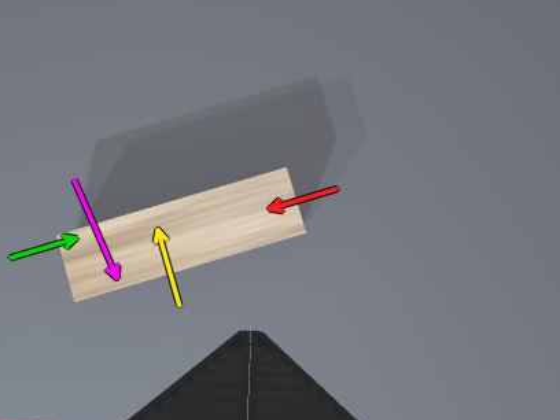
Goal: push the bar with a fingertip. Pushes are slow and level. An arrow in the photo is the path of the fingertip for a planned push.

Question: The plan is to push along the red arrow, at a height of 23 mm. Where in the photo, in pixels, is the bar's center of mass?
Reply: (185, 233)

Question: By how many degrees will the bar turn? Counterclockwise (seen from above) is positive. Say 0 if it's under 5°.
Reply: 0
